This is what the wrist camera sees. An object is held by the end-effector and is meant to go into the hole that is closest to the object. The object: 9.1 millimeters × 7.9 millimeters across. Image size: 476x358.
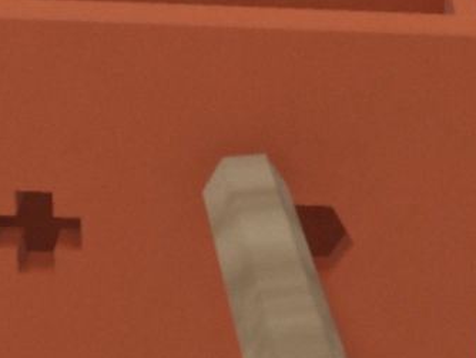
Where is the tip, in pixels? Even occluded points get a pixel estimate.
[244, 186]
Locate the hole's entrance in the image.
[306, 242]
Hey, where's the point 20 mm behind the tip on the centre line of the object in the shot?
[271, 281]
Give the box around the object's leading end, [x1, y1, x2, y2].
[209, 156, 279, 216]
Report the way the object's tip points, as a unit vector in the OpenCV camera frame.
[-0.19, -0.43, 0.88]
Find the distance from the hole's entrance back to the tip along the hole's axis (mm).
3
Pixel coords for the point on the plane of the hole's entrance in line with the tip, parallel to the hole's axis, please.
[245, 176]
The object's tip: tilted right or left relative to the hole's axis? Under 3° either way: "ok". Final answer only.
left
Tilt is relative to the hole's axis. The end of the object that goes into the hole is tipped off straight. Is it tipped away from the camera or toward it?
toward
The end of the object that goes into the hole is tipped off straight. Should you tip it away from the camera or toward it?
away
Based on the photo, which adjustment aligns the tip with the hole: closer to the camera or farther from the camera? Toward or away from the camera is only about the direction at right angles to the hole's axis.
farther
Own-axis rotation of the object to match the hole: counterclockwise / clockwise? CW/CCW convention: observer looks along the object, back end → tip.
clockwise
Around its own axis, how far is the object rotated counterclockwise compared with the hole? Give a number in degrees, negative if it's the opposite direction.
2.7
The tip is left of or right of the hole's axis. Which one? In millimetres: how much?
7 mm left
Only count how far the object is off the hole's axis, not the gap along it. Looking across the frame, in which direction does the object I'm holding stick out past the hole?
To the left.
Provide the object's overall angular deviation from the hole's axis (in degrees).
10.2
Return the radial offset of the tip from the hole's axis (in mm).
10
